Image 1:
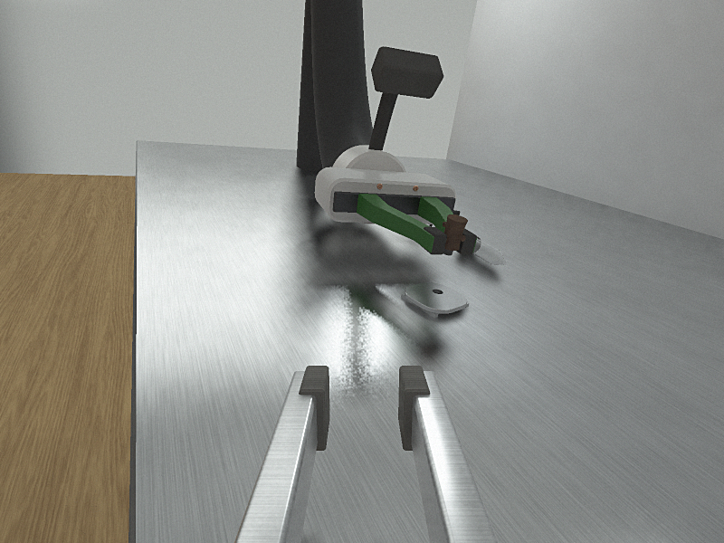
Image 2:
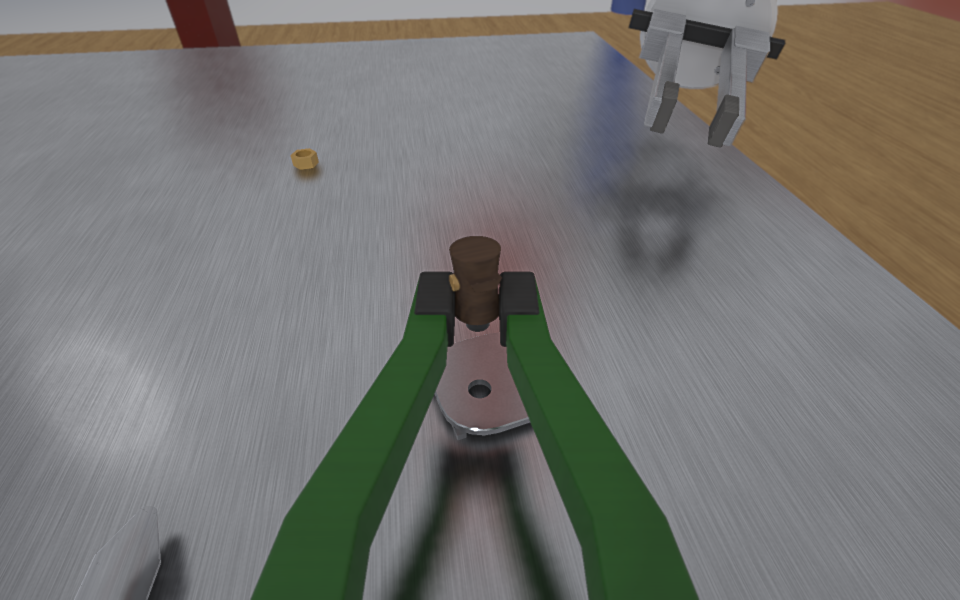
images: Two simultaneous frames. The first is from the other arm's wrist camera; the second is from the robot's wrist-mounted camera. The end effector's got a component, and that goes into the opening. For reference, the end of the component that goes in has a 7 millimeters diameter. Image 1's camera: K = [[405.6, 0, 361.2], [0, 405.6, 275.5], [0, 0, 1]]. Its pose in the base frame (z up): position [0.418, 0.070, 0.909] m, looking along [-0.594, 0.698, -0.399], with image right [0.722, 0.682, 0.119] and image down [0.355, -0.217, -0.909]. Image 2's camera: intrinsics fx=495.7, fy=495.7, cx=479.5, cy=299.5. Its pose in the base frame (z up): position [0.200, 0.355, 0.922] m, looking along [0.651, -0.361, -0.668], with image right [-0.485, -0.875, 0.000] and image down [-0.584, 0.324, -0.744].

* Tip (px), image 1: [447, 253]
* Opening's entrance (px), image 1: [437, 291]
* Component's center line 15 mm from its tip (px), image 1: [453, 233]
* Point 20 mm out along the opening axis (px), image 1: [443, 265]
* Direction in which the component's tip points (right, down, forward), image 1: [-0.17, 0.87, 0.47]
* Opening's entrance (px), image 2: [479, 388]
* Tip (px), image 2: [477, 324]
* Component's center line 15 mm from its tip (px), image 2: [476, 282]
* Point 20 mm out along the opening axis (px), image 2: [479, 347]
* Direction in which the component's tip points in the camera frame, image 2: [0.03, 0.80, 0.60]
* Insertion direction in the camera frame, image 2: [0.00, 0.74, 0.67]
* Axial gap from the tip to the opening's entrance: 29.3 mm
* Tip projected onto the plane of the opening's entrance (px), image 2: [478, 387]
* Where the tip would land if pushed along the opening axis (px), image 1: [438, 291]
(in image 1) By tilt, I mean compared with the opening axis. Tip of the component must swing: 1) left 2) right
2
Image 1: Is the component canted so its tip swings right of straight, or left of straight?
Left
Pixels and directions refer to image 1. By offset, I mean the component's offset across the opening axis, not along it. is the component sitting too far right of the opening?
yes
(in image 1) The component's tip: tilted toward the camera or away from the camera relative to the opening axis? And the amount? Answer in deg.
Away, 4°
